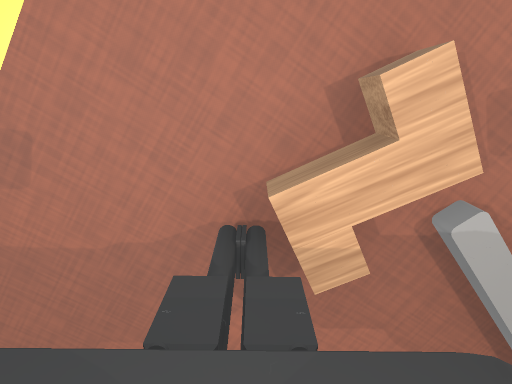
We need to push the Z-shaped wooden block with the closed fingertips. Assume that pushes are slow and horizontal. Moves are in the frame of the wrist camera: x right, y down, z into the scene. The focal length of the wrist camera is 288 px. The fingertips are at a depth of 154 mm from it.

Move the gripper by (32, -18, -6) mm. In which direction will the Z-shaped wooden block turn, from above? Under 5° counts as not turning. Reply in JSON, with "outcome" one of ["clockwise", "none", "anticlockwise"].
{"outcome": "none"}

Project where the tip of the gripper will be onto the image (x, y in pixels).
(302, 209)

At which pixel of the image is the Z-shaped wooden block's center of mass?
(364, 177)

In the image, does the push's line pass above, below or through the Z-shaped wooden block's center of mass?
Through it
